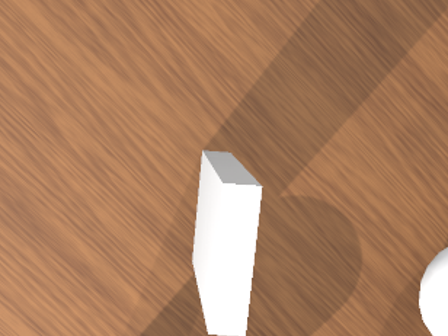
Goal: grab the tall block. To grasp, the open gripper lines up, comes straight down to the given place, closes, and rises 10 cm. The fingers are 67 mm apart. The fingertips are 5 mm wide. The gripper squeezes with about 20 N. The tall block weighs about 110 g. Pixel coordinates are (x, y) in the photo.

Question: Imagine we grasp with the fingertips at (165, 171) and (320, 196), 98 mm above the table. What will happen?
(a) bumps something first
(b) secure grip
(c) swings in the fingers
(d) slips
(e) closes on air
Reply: b
